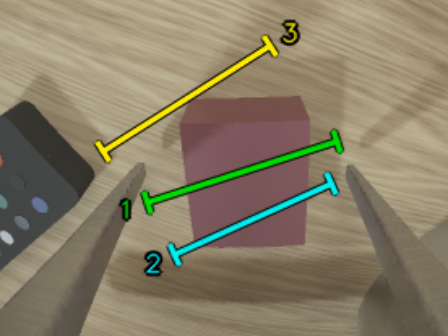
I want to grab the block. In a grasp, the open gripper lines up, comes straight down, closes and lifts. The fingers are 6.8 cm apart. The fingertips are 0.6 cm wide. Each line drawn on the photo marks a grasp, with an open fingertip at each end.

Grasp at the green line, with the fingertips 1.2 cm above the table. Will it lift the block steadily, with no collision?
Yes
